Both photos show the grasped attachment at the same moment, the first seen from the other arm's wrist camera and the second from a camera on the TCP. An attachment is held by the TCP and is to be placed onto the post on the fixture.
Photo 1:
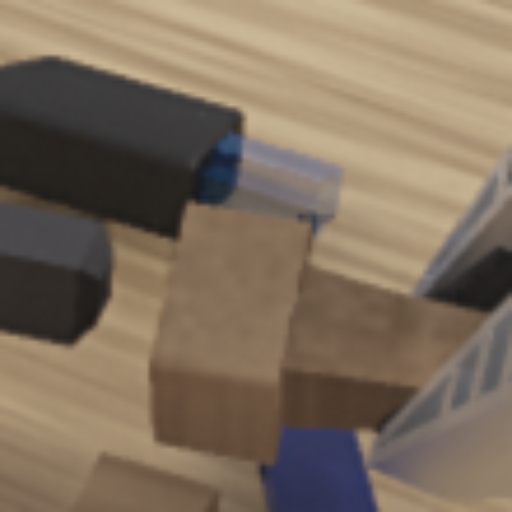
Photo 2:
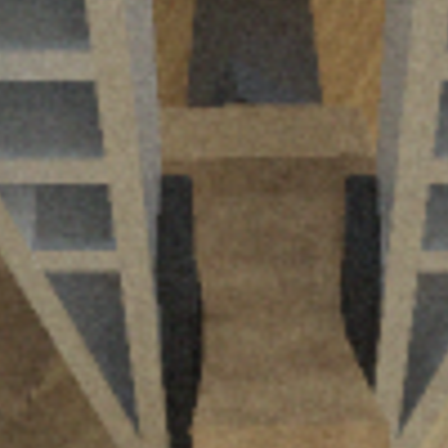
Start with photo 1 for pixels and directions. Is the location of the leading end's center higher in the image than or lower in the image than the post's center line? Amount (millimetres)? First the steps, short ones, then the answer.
Leading end at (170, 324), post at (105, 288)
Gap along the axis ≈ 6.7 mm
Pushed straight on, it lands at (108, 311)
Its miss has a component of 22.1 px toward the bottom of the picture
Scale that way ≈ 9.63 px/mm
Offset = 22.1 / 9.63 = 2.3 mm
Answer: Lower, 2.3 mm
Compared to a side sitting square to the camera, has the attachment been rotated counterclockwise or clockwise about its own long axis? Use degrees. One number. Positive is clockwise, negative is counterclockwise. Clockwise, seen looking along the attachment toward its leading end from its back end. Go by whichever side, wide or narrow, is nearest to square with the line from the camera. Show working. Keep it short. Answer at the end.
Across its leading end, its midline runs from (150, 407) to (189, 244)
Square to the camera, that would run from (153, 417) to (186, 231)
So it's rolled about 27° clockwise
Answer: 27
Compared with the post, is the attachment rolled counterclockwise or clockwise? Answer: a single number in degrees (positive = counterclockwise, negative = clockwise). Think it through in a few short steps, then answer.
Across its leading end, its midline runs from (150, 407) to (189, 244)
Matched to the post, that would run from (152, 375) to (187, 276)
So it's rolled about 29° counterclockwise
Answer: 29
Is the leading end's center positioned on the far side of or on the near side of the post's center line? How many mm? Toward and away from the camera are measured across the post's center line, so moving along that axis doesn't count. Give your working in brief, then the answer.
Photo 1: leading end at (170, 324), post at (105, 288)
Photo 2: leading end at (251, 216), post at (252, 138)
Let g be the gap along the axis, d the offset away from photo 1's camera, and s the offset downward in photo 1
s ≈ 2.3 mm
In photo 1 it looks 7.3 mm out along the axis: 0.98 g + 0.18 d = 7.3
In photo 2 it looks 6.5 mm out along the axis: 0.3 g + 0.85 d + 0.43 s = 6.5
Solving: g = 6.7 mm, d = 4.1 mm
Answer: Far side, 4.1 mm
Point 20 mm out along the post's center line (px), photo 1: (295, 327)
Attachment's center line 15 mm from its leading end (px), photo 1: (312, 349)
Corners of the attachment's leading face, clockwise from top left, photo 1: (188, 196), (190, 288), (152, 448), (148, 363)
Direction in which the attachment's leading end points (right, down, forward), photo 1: [-0.97, -0.17, 0.16]
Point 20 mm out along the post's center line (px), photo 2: (252, 216)
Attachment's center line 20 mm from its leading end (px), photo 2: (263, 310)
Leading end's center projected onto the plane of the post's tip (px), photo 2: (250, 190)
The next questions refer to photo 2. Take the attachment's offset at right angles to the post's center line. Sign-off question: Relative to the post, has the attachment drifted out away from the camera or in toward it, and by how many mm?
Out away from the camera, 4.8 mm
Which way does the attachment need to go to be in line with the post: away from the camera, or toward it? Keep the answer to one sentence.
It needs to go toward the camera.
